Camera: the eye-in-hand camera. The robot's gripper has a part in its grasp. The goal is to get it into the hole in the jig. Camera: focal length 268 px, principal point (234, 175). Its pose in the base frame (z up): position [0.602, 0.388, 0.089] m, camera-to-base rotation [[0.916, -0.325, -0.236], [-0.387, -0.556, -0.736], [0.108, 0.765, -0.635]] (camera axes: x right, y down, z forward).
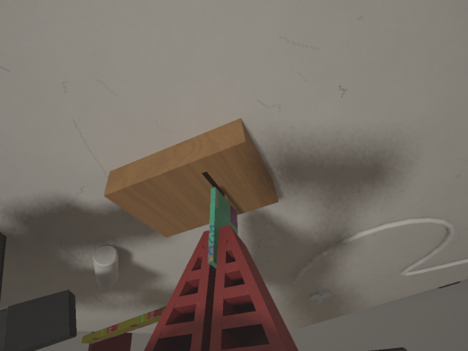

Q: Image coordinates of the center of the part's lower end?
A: (225, 200)
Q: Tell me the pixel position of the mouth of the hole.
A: (216, 187)
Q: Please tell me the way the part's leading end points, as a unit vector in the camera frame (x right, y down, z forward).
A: [-0.01, -0.80, 0.60]
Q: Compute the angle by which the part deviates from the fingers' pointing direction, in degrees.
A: 9.2 degrees
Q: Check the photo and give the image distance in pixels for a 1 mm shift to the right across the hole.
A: 2.2
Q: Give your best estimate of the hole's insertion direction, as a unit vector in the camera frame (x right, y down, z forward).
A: [-0.11, -0.77, 0.63]
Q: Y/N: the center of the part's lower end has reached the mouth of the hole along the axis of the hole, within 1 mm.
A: No
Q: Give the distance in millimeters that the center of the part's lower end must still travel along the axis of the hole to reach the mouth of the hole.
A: 5.2 mm
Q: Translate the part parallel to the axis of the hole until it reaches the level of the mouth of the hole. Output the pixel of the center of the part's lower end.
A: (224, 191)
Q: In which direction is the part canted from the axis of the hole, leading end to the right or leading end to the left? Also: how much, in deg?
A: Right, 5.4 degrees
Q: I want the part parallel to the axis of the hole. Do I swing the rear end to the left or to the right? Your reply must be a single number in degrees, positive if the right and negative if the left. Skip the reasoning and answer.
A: +5.4
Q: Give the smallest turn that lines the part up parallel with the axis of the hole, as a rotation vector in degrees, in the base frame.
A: [-1, 6, 0]
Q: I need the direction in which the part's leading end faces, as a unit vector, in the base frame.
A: [0.11, 0.01, -0.99]
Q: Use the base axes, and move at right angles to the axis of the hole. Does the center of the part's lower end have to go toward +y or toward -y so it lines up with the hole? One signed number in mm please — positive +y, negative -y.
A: +4.8
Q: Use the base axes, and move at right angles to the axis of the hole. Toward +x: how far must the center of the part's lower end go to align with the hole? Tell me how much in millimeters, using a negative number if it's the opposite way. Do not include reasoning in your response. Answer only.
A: -1.6
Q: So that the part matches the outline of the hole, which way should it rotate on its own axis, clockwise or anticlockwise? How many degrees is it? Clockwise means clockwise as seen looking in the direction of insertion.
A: Clockwise, 0.2 degrees
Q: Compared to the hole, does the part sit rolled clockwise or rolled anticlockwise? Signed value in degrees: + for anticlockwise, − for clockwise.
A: +0.2
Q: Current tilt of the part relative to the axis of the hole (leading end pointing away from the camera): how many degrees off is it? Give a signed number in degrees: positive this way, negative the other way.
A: -2.9
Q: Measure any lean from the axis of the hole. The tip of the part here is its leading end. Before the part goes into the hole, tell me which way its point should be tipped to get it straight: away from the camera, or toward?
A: Away
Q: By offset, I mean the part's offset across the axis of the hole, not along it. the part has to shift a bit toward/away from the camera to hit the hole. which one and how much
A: toward, 3.9 mm
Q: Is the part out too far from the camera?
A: Yes
